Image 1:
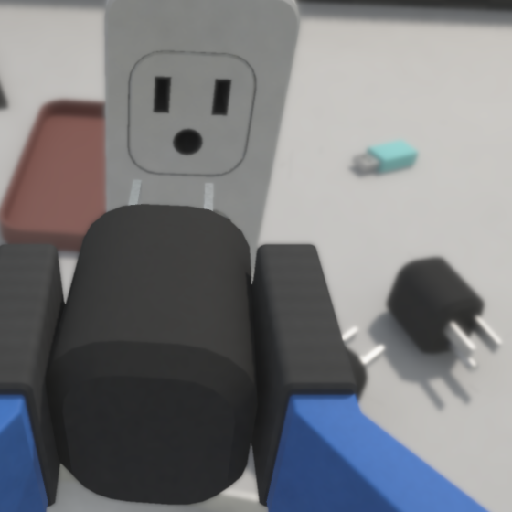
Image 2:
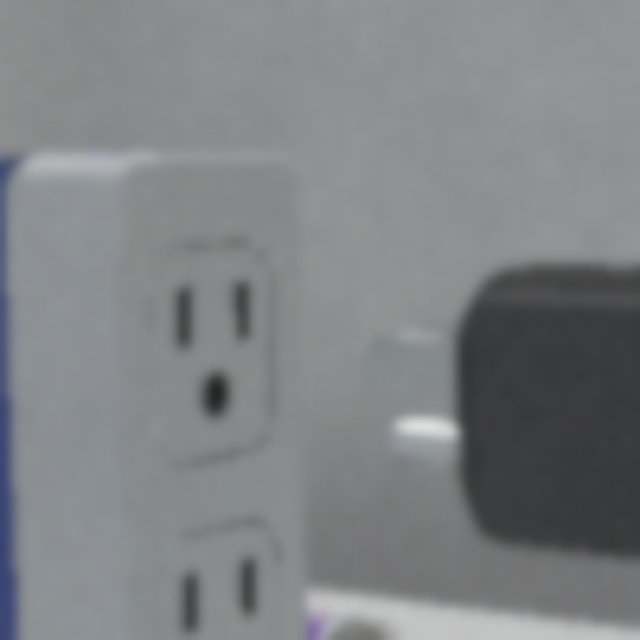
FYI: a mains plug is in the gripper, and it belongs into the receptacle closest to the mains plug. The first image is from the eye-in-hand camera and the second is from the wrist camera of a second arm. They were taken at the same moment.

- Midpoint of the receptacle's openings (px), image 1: (189, 118)
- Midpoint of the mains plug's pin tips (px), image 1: (172, 218)
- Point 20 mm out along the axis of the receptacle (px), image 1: (193, 167)
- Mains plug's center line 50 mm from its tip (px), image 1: (148, 447)
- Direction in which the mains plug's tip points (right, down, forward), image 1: [0.08, -0.66, 0.75]
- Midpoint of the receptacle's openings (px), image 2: (214, 351)
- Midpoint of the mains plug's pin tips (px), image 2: (396, 394)
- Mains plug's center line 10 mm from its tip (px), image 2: (461, 398)
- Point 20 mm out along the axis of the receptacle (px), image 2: (335, 358)
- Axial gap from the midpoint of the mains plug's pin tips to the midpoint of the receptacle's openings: 32.3 mm
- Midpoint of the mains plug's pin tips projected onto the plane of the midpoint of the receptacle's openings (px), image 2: (195, 381)
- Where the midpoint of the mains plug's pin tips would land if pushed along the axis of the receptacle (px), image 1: (170, 132)
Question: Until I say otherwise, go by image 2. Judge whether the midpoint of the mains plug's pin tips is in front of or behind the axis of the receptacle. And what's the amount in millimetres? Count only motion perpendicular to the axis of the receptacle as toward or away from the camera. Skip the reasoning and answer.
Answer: In front, 3.6 mm
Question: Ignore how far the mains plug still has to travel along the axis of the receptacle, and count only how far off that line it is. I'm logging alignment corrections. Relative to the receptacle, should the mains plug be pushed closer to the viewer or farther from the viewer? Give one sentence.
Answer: It should be pushed farther from the viewer.
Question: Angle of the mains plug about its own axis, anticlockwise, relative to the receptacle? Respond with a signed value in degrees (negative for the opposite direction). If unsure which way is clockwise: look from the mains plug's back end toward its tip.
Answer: 3
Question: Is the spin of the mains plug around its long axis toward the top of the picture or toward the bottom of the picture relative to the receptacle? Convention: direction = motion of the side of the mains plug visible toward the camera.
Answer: Down
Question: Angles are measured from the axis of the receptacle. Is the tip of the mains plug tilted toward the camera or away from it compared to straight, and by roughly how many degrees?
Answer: Away from the camera, 5°
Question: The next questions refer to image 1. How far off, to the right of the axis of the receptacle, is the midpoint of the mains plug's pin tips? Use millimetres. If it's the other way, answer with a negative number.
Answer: -4.5
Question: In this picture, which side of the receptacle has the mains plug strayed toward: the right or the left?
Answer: It has strayed toward the left.
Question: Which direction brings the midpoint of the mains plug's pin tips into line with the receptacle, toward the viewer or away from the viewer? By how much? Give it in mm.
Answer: Toward, 3.1 mm
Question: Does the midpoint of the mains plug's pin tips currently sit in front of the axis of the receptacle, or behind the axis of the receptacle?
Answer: Behind
